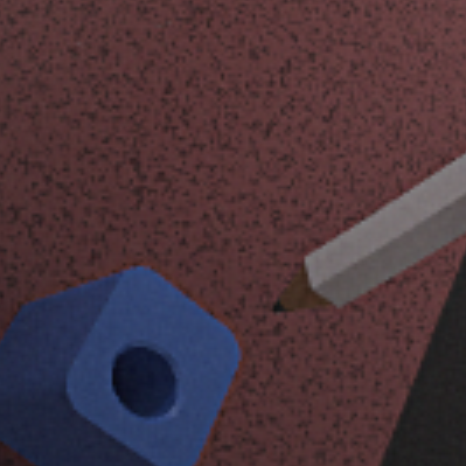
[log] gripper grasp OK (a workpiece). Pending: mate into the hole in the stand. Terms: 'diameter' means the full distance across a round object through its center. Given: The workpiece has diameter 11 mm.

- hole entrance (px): (148, 381)
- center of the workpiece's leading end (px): (274, 310)
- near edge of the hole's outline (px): (116, 388)
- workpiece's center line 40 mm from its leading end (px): (443, 207)
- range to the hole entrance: 21.1 cm
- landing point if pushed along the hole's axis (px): (160, 340)
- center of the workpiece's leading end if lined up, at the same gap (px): (262, 357)
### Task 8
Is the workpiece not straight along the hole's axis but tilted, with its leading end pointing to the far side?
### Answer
no
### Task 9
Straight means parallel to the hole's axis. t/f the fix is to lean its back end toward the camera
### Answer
true
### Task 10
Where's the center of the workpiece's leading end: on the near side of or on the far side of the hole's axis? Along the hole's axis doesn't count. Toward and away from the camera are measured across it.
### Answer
far side
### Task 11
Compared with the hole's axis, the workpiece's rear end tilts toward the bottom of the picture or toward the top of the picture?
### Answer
up
